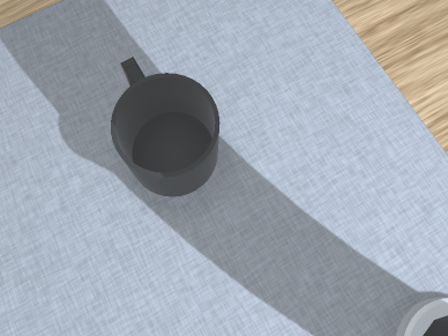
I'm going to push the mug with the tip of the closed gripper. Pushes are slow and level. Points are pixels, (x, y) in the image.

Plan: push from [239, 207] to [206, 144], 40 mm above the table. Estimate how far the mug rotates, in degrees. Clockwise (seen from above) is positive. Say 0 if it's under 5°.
-19
